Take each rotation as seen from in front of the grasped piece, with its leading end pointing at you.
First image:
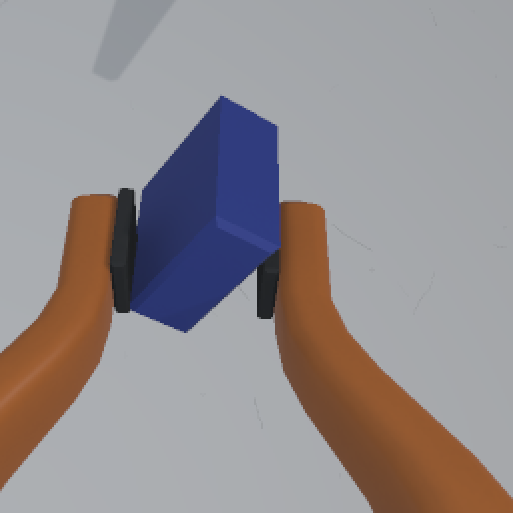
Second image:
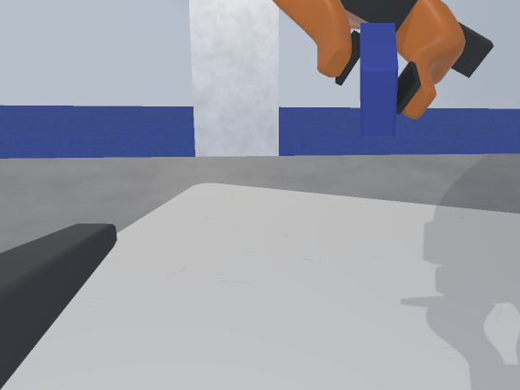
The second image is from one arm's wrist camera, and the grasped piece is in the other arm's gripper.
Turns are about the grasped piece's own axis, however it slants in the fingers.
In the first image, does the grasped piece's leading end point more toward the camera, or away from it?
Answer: Away

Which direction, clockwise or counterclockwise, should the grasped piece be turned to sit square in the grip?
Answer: Clockwise

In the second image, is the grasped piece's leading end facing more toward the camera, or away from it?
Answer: Toward
